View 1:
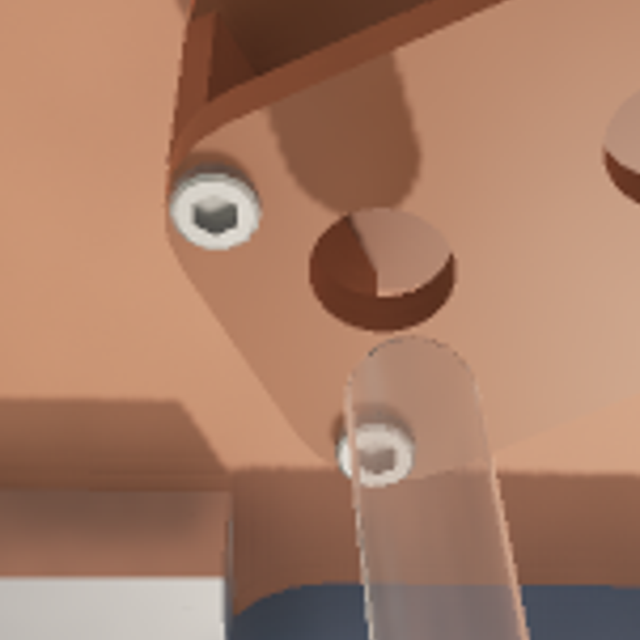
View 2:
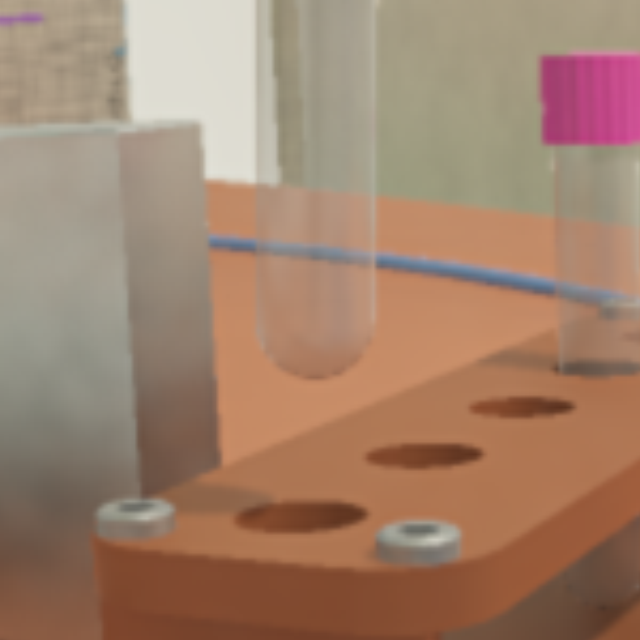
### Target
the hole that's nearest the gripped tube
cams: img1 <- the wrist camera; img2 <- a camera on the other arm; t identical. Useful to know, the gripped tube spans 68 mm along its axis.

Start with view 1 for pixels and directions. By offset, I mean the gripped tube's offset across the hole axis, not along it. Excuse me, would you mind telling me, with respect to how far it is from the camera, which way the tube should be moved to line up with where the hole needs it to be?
Nearer the camera

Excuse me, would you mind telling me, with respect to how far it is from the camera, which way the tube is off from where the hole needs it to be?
Too far from the camera

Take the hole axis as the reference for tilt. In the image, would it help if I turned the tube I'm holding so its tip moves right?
Yes

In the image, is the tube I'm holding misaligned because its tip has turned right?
No

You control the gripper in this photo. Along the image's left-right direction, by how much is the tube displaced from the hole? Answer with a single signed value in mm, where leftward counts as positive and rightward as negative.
-2 mm

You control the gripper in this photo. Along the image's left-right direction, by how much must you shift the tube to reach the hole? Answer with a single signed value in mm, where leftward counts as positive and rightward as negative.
+2 mm
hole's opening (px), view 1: (382, 271)
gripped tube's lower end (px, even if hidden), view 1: (406, 366)
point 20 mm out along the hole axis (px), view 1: (386, 420)
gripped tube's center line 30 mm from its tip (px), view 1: (447, 627)
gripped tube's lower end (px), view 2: (314, 378)
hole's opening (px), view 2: (300, 516)
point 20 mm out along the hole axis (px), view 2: (289, 287)
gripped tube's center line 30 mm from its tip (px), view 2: (315, 27)
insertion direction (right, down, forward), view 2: [0.05, 0.95, 0.29]
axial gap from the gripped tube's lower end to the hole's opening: 12 mm
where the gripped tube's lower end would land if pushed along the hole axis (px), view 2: (321, 514)
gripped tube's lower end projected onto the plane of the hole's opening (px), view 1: (403, 280)

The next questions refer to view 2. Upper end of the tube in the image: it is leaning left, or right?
right

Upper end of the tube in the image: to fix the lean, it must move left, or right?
left
